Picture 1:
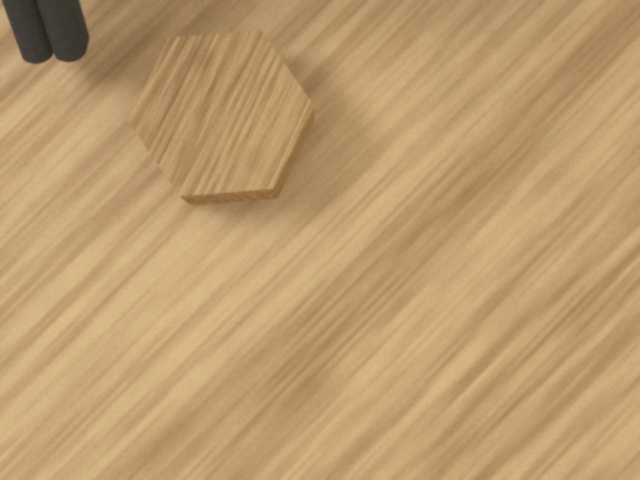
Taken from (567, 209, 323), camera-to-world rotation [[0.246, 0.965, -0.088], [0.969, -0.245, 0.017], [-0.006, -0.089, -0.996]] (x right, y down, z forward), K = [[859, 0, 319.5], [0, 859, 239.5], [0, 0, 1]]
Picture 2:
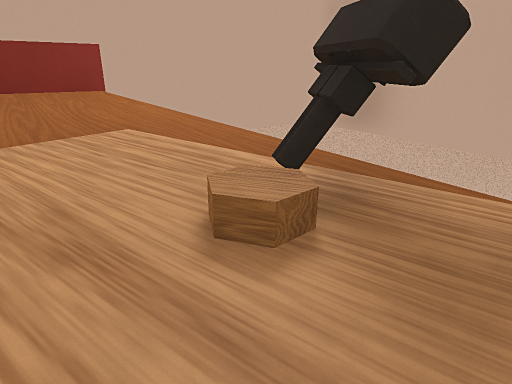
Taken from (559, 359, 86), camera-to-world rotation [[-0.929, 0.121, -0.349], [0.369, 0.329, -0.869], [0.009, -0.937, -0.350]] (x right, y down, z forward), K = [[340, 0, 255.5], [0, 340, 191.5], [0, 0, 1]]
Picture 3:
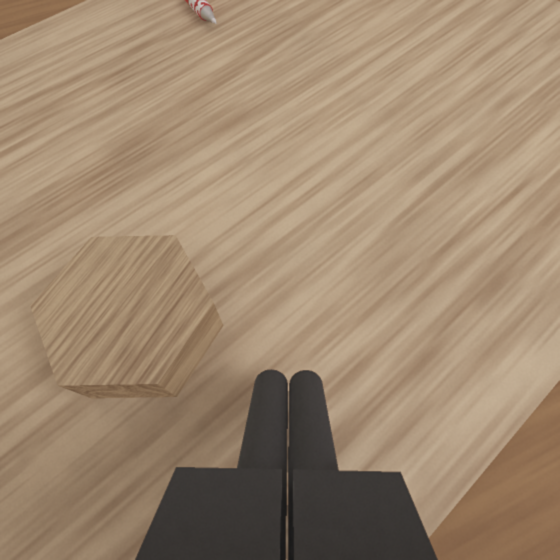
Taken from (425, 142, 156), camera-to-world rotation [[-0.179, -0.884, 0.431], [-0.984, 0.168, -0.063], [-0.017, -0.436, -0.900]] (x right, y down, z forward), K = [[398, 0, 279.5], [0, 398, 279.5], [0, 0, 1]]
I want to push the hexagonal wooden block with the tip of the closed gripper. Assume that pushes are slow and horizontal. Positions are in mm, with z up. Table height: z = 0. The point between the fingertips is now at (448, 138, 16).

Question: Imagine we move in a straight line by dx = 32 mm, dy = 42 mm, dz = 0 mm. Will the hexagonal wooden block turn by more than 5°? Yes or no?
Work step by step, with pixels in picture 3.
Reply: The push goes from (288, 394) to (160, 329).
In picture 3, it goes mostly left.
The center of mass is at (133, 316). Projected to the push's height, it's at (130, 313).
The push's line passes through the center of mass.
Pushing left, through the center of mass, slides it with almost no turn.
Answer: No

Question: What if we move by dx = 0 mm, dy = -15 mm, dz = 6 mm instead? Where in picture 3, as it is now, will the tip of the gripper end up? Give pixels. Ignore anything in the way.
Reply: (332, 382)
